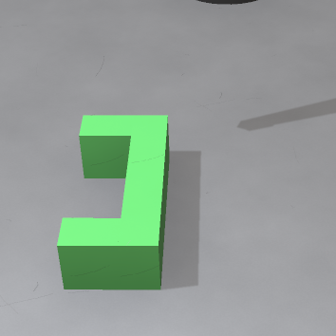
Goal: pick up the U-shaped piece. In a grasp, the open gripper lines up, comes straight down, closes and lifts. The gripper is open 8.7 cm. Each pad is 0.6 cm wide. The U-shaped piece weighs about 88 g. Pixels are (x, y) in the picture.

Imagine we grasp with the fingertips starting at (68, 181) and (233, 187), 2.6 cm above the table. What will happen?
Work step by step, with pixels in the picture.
Way in: clear.
The fingers overlap it by 0.4 cm from their tips.
Width at the pads: 1.9 cm
Once gripped, the pads press on it head-on.
Weight: about 88 g
Center of mass: (130, 196), 0.9 cm horizontally from the middle of where it's gripped
The pads can hold that.
Answer: It's held firmly, and lifts cleanly.
